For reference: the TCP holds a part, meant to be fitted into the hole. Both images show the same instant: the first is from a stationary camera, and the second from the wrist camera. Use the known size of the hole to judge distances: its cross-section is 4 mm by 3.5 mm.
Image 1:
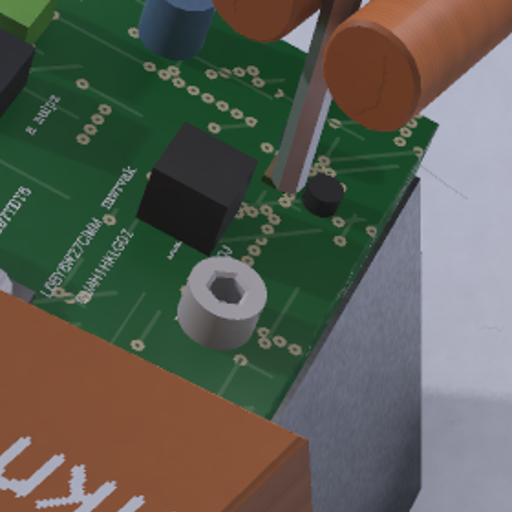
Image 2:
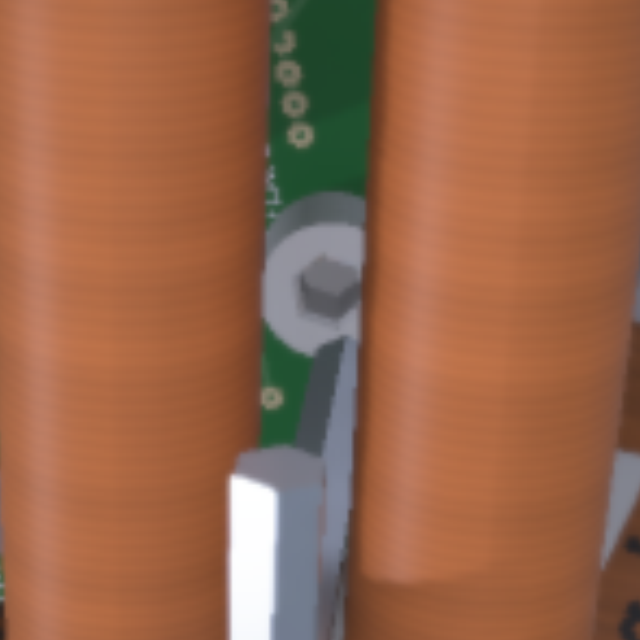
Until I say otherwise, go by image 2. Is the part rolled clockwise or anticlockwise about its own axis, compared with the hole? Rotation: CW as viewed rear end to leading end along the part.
clockwise

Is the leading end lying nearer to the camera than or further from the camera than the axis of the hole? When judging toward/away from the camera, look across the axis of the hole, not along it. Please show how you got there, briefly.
Image 2: leading end at [345, 363], hole at [331, 292]
Image 1: leading end at [287, 183], hole at [228, 287]
Let g be the gap along the axis, d the offset away from image 2's camera, and s the offset to the right in image 2
s ≈ 0.8 mm
In image 2 it looks 3.6 mm out along the axis: 0.39 g + 0.92 d - 0.01 s = 3.6
In image 1 it looks 11.8 mm out along the axis: 0.69 g - 0.69 d - 0.23 s = 11.8
Solving: g = 15.0 mm, d = -2.4 mm
Final answer: nearer

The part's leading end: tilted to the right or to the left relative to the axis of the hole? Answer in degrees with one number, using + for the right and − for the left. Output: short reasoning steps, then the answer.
Leading end at [345, 363]
20 mm back along its center line: [306, 563]
If it were straight, that would be at [344, 561]
The difference has a component of 37.8 px to the left
At about 23.47 px/mm, that's 37.8 / 23.47 = 1.6 mm
Its rear end leans asin(1.6 / 20) = 5° that way, so its leading end points to the right
Final answer: 5
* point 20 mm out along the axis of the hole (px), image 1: [282, 157]
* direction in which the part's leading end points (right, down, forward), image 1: [-0.20, 0.56, 0.80]
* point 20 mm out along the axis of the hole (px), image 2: [328, 450]
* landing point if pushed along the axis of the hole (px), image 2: [345, 253]
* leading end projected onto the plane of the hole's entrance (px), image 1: [246, 280]
